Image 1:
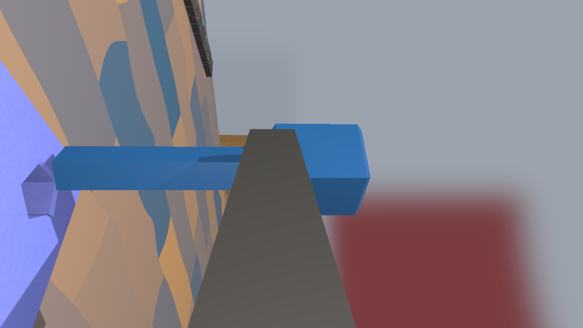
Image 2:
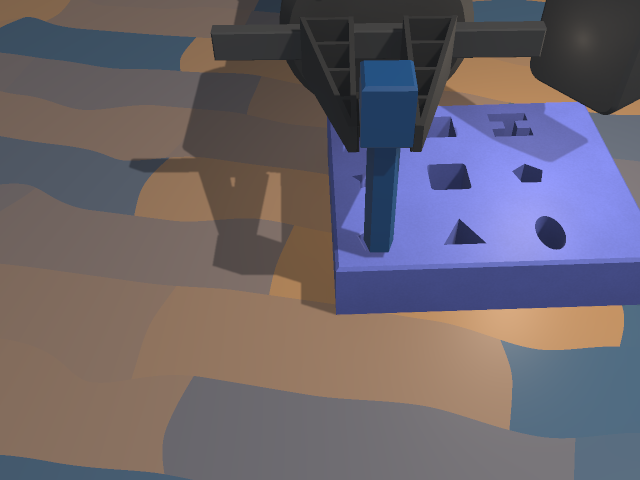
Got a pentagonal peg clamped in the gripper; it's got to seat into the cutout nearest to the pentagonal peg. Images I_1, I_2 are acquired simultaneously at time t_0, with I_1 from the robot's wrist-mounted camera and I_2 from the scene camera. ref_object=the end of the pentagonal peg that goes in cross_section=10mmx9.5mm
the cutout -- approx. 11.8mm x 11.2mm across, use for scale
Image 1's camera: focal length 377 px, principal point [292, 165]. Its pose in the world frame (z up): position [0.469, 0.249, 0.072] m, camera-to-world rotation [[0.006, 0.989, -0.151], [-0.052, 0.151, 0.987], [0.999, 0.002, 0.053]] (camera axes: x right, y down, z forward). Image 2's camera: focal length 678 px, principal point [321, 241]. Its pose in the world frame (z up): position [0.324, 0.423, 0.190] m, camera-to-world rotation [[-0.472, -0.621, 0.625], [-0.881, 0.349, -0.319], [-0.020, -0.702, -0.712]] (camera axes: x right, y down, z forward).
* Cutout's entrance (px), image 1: [41, 192]
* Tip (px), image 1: [64, 170]
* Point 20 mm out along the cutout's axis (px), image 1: [139, 192]
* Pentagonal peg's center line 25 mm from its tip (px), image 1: [181, 170]
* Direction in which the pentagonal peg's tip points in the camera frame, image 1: [-1.00, 0.00, -0.05]
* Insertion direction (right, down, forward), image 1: [-1.00, 0.00, -0.05]
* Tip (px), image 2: [378, 243]
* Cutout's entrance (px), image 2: [375, 238]
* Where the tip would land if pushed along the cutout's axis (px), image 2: [378, 249]
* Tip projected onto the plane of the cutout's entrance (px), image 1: [50, 170]
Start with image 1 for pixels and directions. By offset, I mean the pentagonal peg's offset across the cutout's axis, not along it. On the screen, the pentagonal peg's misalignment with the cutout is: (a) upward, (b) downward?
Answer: (a) upward
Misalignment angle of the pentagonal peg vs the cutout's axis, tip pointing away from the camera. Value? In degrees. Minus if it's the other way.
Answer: 0
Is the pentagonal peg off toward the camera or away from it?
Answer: away
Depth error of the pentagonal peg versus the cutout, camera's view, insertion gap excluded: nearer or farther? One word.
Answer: farther
